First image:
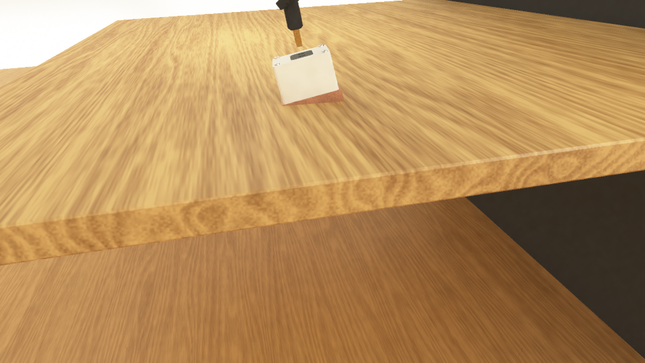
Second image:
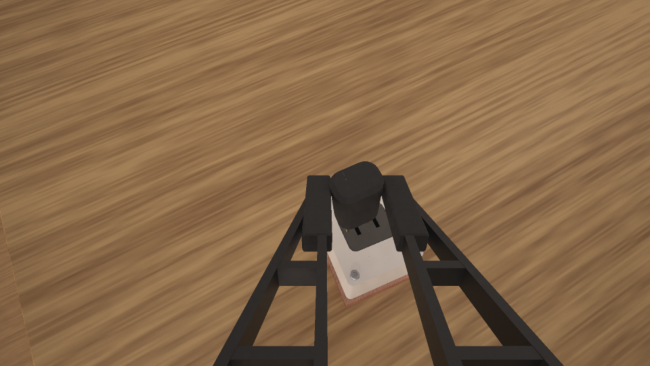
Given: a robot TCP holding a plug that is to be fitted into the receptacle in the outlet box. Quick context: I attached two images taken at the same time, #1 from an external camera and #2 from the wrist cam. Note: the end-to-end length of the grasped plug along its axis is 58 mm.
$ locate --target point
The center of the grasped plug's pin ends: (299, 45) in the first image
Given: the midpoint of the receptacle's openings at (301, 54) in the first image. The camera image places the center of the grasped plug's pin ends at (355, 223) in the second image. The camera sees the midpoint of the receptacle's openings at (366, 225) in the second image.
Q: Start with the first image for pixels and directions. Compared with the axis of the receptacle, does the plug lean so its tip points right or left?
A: Left
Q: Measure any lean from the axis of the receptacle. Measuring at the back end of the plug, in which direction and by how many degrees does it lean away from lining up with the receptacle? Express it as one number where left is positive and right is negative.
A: -3°
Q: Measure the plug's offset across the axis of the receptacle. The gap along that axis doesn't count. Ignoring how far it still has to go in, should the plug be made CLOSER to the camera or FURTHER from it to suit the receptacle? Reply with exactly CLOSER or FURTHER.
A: FURTHER
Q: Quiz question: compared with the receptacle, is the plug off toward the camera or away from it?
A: Toward it
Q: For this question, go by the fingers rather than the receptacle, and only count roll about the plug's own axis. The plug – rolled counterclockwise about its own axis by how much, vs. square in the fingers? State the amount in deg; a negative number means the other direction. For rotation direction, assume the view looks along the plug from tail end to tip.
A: 24
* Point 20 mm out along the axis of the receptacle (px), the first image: (296, 36)
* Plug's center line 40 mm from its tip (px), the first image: (291, 6)
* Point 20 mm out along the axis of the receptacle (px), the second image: (369, 212)
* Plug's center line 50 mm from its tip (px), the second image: (356, 187)
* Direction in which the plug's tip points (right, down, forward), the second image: [0.08, 0.43, 0.90]
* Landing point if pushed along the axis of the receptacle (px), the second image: (354, 230)
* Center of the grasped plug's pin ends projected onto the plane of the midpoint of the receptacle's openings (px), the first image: (301, 56)
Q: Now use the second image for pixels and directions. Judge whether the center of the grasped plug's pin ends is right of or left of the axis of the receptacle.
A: Left
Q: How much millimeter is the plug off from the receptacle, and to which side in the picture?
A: 6.6 mm to the left
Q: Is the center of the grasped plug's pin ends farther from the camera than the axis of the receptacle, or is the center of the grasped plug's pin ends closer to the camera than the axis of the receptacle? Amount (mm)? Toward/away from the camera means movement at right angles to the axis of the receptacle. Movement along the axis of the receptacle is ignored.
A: Closer, 4.8 mm
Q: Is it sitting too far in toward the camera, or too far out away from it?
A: Too far in toward the camera
